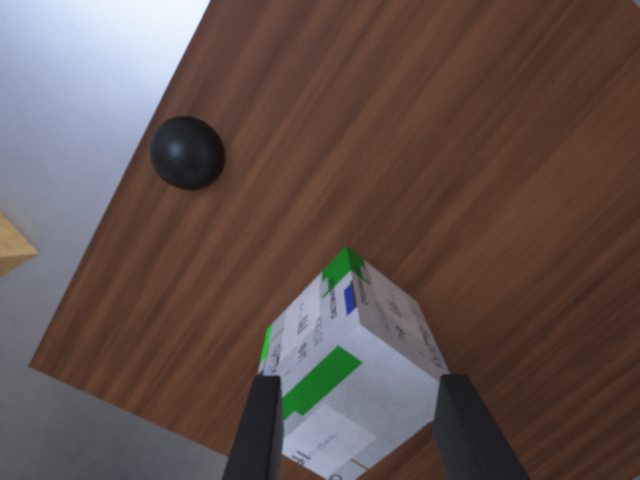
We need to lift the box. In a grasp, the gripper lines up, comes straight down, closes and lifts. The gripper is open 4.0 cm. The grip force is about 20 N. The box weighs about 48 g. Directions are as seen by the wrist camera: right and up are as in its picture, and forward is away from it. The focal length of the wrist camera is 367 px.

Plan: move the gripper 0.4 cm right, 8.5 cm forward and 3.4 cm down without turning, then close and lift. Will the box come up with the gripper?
No.
